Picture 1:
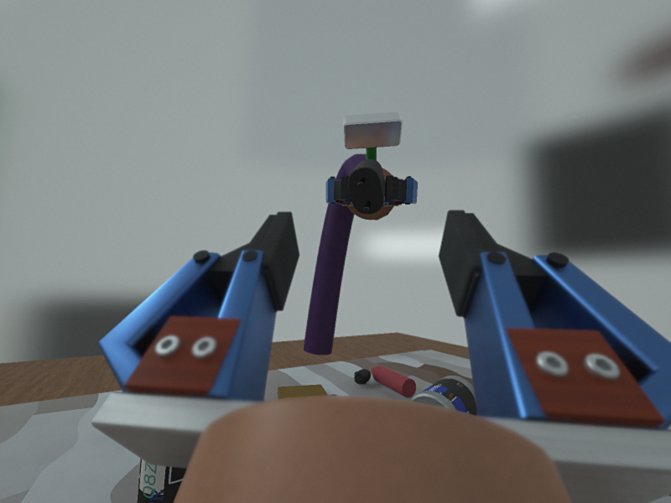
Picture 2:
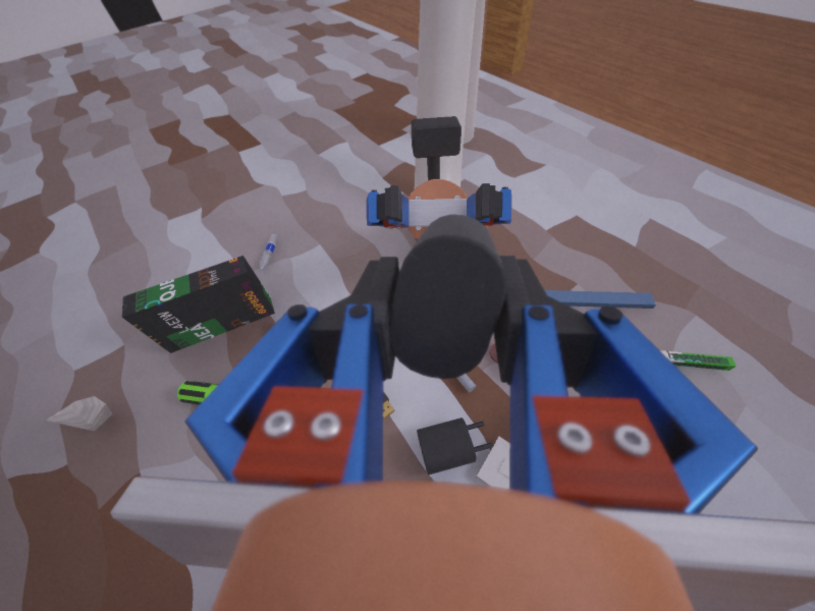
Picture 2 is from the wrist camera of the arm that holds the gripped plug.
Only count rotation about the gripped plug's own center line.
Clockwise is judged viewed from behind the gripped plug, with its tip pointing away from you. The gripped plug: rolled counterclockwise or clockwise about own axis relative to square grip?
Clockwise
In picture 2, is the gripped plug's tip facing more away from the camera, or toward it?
Away
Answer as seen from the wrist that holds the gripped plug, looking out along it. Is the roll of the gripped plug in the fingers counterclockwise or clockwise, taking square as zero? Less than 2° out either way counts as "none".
Clockwise
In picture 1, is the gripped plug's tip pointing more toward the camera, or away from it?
Toward
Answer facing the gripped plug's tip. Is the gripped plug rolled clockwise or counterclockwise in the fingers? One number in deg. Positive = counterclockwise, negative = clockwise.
14
